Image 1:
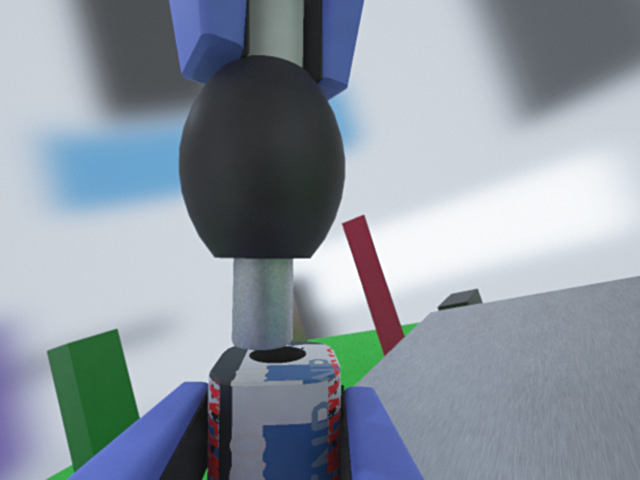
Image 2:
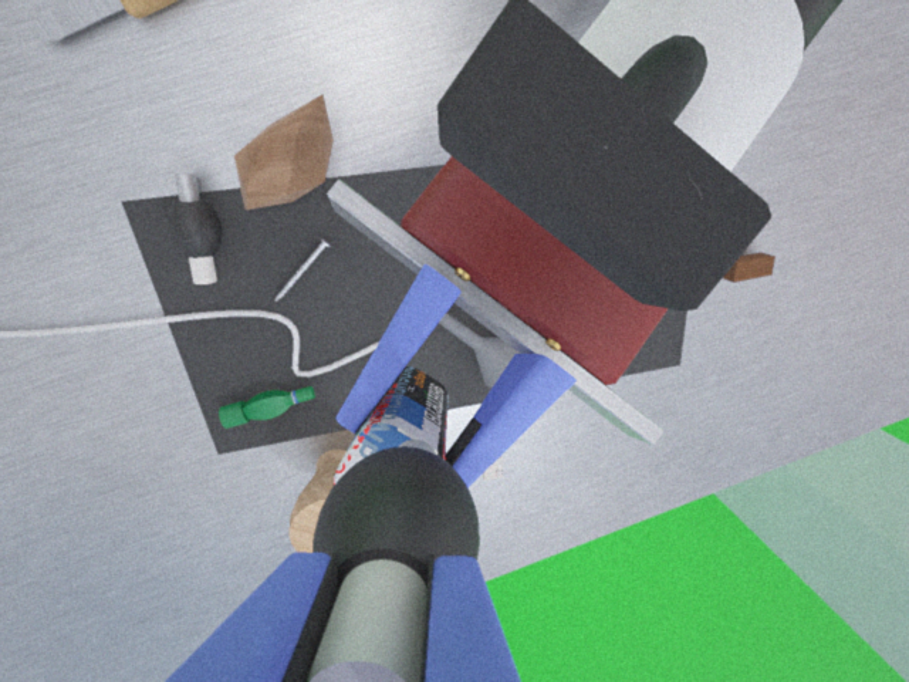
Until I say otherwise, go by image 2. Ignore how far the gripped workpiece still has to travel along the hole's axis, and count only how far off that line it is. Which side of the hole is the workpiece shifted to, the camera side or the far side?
The camera side, 13 mm.
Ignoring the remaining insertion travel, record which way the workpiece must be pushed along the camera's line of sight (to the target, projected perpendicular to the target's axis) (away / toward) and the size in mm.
Away, 13 mm
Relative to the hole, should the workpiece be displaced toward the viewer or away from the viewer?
Away from the viewer
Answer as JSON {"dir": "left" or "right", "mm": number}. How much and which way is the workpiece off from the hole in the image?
{"dir": "right", "mm": 6}
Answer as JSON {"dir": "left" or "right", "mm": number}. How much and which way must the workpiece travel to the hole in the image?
{"dir": "left", "mm": 6}
